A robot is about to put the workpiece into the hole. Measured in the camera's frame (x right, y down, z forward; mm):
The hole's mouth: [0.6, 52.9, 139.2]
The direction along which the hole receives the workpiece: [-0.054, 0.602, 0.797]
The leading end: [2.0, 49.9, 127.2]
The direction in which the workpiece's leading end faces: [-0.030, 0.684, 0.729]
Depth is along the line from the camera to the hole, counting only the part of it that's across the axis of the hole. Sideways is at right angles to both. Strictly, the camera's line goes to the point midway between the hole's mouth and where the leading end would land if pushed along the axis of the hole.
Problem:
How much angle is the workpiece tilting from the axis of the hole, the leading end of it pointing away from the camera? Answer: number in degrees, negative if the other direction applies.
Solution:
-6

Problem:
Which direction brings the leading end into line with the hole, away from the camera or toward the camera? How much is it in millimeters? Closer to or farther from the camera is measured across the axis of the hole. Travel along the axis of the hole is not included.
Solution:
Away, 4.5 mm

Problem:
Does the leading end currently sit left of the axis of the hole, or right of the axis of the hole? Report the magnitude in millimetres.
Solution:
Right, 1.8 mm

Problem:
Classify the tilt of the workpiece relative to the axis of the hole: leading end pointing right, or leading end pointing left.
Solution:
Right
